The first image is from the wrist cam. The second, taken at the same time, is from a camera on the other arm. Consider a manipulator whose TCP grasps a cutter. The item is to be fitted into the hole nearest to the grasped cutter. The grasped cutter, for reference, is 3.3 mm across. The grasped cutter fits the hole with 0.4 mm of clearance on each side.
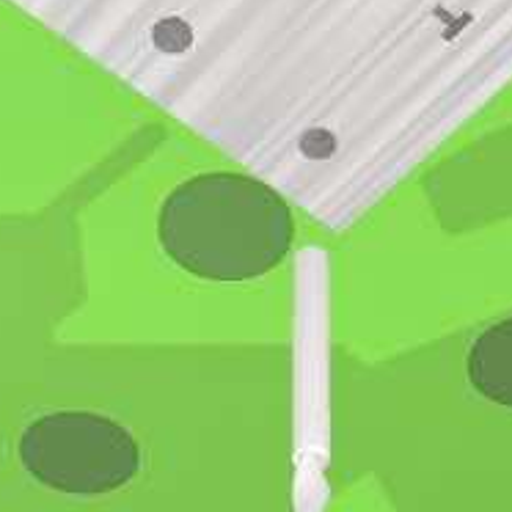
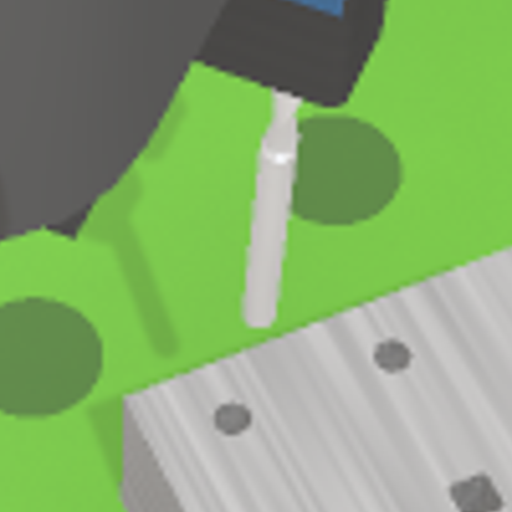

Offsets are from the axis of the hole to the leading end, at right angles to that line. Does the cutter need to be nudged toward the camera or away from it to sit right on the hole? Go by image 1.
Away from it

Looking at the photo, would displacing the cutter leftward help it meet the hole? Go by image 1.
No

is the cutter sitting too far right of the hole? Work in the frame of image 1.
no

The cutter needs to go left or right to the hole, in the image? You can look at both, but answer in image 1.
Right
